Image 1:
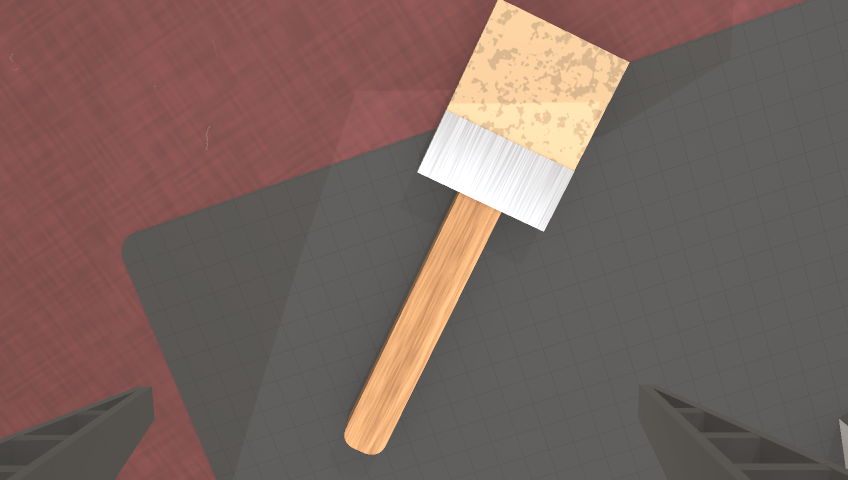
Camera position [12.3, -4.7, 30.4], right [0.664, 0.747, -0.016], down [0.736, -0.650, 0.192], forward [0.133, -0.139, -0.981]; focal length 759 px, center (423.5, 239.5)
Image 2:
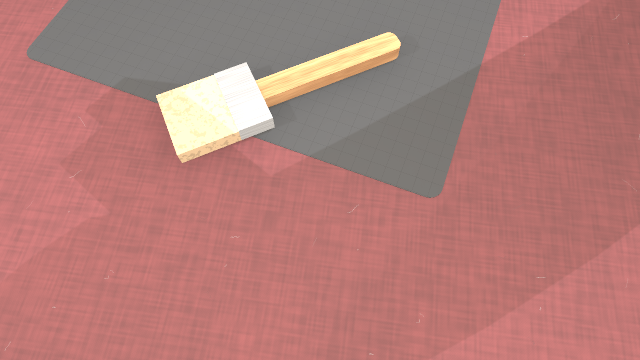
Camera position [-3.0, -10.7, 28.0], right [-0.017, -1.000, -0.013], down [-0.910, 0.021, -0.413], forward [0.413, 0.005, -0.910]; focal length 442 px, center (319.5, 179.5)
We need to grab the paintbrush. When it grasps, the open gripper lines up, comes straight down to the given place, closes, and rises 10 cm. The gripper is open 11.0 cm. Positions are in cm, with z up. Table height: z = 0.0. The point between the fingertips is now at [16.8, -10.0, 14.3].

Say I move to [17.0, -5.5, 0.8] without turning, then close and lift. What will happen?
It's held firmly, and lifts cleanly.

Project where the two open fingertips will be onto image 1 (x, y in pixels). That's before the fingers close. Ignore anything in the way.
[361, 195] and [642, 193]

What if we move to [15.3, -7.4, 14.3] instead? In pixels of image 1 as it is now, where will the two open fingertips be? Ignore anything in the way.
[185, 281] and [688, 278]

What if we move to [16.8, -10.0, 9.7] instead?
[211, 338] and [596, 336]

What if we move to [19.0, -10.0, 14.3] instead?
[220, 469] and [698, 468]

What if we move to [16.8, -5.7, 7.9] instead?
[330, 228] and [697, 225]

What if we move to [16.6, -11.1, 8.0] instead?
[196, 339] and [552, 337]

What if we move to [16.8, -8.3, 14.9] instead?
[199, 364] and [709, 361]
